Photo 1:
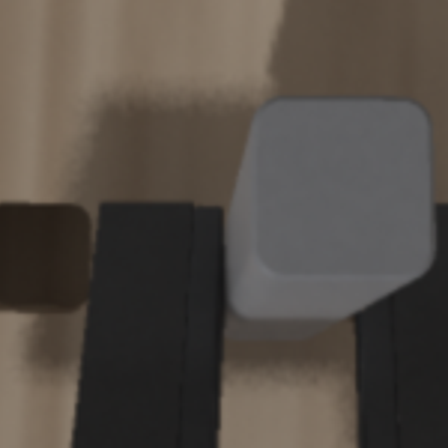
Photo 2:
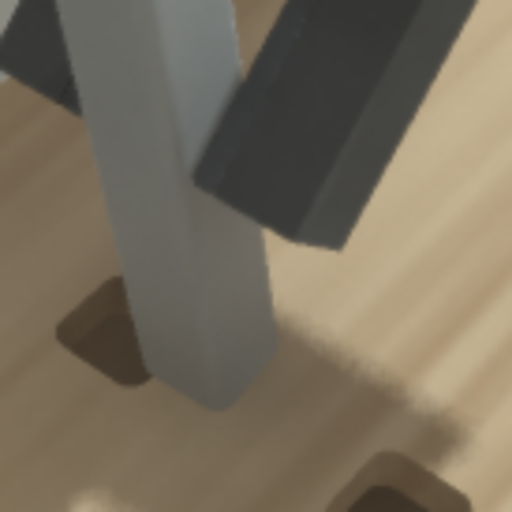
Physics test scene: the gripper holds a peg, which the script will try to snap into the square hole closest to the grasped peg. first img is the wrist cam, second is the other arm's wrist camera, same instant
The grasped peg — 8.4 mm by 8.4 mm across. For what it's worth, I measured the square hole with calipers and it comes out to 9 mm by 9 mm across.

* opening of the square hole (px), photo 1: (355, 266)
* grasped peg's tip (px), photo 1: (268, 288)
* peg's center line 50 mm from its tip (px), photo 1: (315, 225)
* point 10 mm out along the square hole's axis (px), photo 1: (360, 279)
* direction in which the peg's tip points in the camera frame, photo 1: [-0.10, 0.27, 0.96]
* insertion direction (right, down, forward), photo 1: [-0.03, 0.11, 0.99]
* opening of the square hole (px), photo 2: (126, 330)
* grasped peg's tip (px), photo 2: (211, 355)
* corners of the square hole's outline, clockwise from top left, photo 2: (45, 334), (119, 268), (206, 325), (133, 395)
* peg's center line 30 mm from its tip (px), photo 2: (166, 114)
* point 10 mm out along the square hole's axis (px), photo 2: (128, 247)
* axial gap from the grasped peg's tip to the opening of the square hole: 1.0 mm
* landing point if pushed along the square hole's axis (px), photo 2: (211, 362)
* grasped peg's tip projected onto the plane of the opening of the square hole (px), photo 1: (269, 286)

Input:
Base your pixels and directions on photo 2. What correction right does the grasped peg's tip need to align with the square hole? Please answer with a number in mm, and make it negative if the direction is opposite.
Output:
-6.8

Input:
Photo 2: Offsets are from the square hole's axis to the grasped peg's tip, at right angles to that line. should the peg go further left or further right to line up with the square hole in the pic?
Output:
further left

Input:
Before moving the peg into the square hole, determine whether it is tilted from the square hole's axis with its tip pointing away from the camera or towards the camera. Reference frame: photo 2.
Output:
away

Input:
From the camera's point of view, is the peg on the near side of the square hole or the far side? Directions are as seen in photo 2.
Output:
The near side.

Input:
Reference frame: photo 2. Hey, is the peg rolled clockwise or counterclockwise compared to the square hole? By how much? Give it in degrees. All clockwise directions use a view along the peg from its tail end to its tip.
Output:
counterclockwise, 1.4°

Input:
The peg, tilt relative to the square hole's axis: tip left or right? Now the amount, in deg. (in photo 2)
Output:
right, 8.6°

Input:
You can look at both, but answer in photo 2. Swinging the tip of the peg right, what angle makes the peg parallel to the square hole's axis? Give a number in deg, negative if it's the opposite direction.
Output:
-8.6

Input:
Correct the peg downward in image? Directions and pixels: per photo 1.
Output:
No

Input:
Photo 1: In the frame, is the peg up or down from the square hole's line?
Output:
It's down from the line in the frame.
